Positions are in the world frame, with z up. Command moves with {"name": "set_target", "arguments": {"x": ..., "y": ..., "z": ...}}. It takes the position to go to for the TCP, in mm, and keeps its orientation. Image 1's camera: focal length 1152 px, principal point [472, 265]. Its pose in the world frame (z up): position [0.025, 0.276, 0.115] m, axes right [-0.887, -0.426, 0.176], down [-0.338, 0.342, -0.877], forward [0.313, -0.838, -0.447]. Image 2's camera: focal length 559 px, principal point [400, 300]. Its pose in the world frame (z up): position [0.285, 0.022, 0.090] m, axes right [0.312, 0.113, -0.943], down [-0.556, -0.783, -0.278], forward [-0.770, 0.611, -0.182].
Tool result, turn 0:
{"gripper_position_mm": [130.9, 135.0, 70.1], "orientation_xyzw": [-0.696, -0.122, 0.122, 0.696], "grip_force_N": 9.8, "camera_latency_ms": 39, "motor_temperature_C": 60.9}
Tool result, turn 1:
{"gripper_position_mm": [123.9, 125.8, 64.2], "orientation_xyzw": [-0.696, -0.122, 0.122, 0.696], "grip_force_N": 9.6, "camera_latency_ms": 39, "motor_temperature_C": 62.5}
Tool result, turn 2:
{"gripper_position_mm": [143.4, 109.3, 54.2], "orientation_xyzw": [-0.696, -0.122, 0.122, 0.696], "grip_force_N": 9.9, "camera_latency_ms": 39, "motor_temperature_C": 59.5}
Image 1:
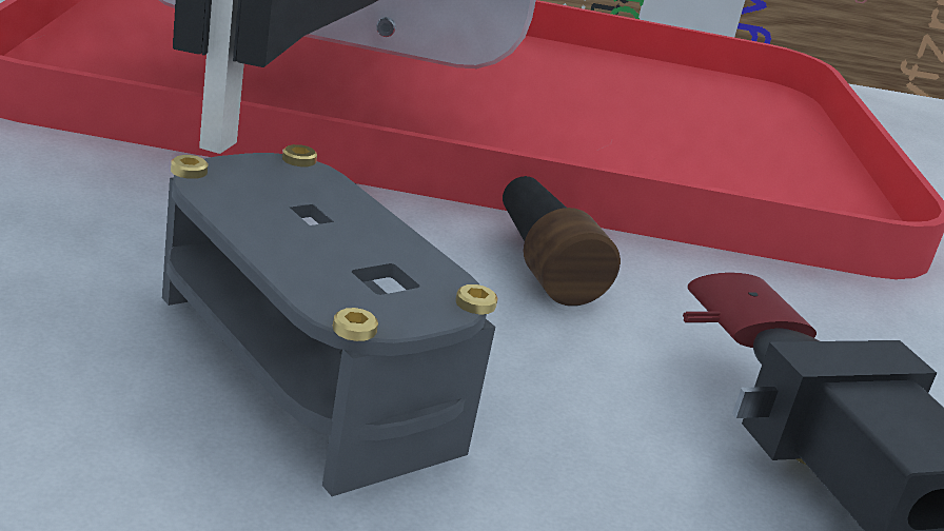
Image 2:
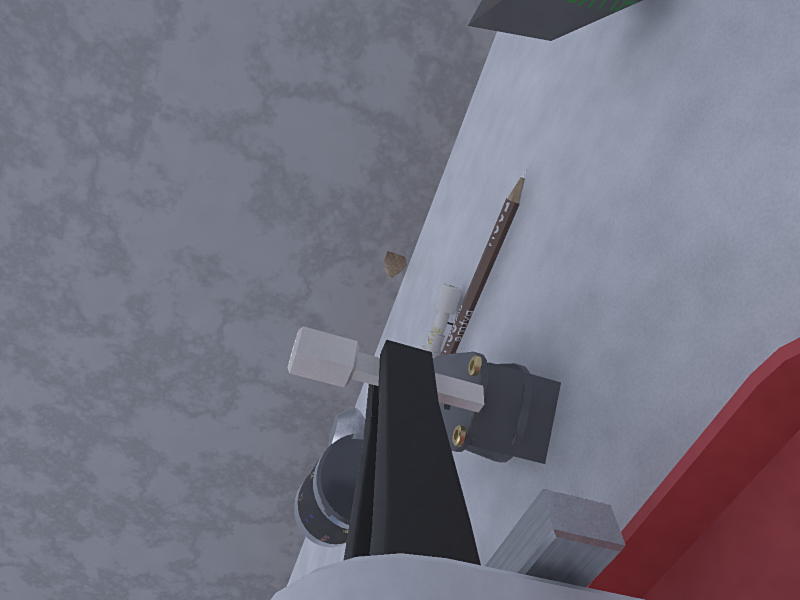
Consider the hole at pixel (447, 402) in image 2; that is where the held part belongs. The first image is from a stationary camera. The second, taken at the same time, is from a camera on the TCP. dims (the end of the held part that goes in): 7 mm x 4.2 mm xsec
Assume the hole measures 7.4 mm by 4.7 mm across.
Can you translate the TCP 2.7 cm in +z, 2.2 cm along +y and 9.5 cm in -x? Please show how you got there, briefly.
Now at [143.4, 109.3, 54.2]
Move by [-95.0, 22.0, 27.0]
x: 143.4 - 95.0 = 48.4
y: 109.3 + 22.0 = 131.3
z: 54.2 + 27.0 = 81.2
Answer: {"name": "set_target", "arguments": {"x": 48.4, "y": 131.3, "z": 81.2}}
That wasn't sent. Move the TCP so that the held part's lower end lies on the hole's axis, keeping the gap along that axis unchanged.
{"name": "set_target", "arguments": {"x": 114.5, "y": 121.4, "z": 54.2}}
